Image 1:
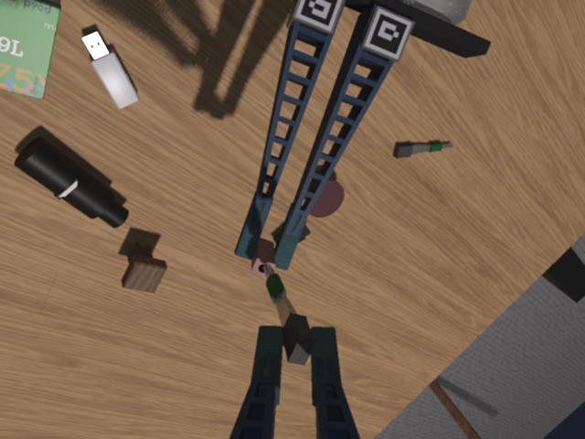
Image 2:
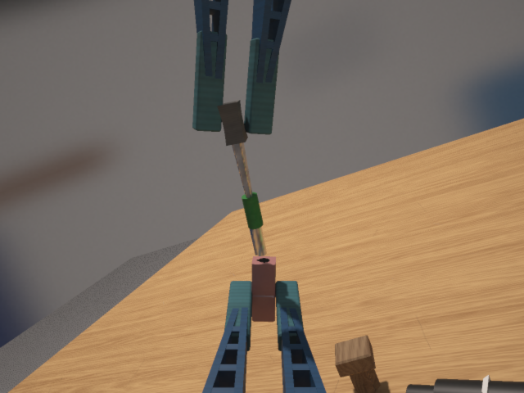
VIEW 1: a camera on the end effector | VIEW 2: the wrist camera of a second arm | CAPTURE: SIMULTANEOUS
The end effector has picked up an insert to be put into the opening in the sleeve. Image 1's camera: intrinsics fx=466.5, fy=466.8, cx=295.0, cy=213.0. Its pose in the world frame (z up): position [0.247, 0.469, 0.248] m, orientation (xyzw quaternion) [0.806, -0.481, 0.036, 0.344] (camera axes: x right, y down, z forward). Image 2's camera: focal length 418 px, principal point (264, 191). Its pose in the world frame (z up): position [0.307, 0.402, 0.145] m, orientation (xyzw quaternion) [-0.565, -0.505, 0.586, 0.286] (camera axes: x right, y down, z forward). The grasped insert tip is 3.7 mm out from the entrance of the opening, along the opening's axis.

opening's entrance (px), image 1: (263, 268)
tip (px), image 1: (266, 267)
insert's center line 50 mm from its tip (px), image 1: (298, 340)
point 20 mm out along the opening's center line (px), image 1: (263, 292)
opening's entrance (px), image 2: (264, 260)
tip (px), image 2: (262, 254)
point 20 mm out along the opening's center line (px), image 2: (264, 209)
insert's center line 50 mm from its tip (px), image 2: (232, 119)
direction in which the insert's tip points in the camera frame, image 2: [0.20, 0.94, 0.27]
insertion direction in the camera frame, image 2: [0.00, 0.97, 0.24]
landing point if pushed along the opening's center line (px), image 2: (262, 263)
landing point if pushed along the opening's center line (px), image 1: (266, 263)

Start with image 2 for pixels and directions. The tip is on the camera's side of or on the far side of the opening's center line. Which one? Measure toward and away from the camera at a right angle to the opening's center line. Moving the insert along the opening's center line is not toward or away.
camera's side

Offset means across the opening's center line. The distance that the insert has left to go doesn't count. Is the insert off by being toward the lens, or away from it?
Toward the lens, 2.8 mm.

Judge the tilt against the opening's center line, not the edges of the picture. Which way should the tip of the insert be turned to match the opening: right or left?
Left

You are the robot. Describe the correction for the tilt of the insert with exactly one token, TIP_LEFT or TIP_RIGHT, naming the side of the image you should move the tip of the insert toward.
TIP_LEFT

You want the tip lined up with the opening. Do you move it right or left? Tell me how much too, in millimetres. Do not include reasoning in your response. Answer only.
right, 0.7 mm

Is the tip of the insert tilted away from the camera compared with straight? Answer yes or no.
yes

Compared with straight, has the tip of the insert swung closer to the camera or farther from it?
farther

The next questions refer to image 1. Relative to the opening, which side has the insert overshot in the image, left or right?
Right

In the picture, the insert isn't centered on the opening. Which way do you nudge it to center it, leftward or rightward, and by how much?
Leftward, 1.7 mm
